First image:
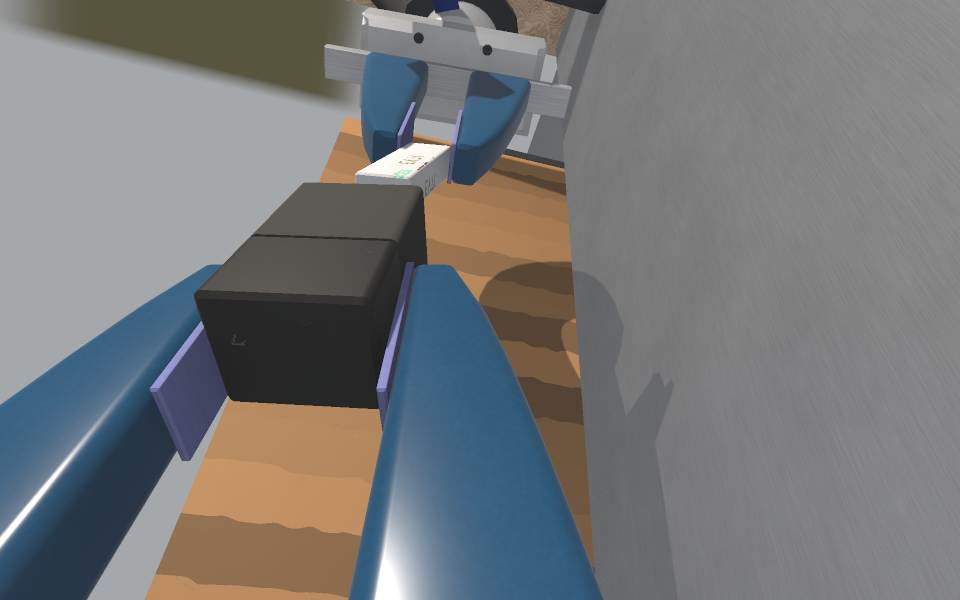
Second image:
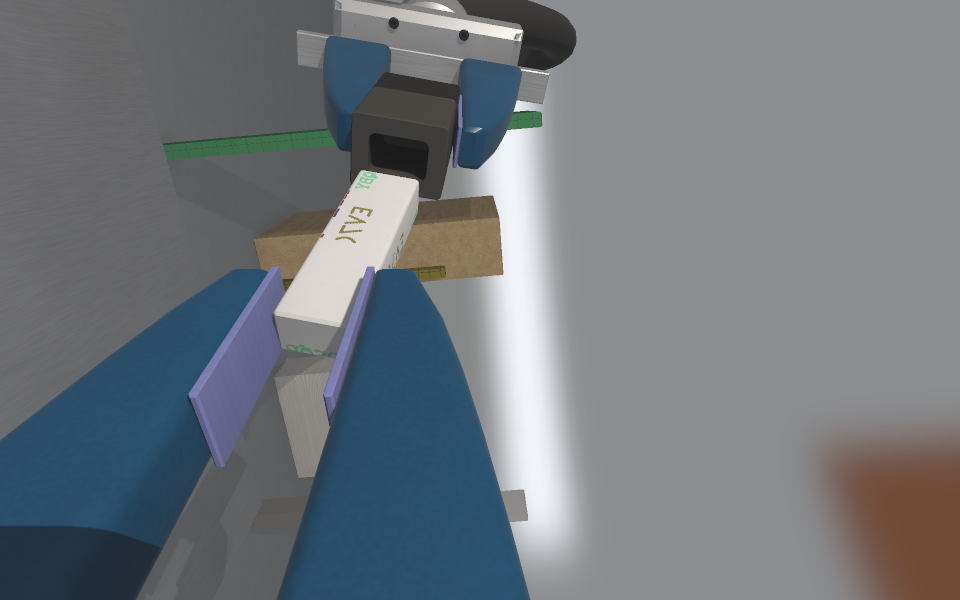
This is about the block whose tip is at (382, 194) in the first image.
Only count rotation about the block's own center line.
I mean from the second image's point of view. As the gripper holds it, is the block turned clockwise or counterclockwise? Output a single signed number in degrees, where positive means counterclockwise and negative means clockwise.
-6
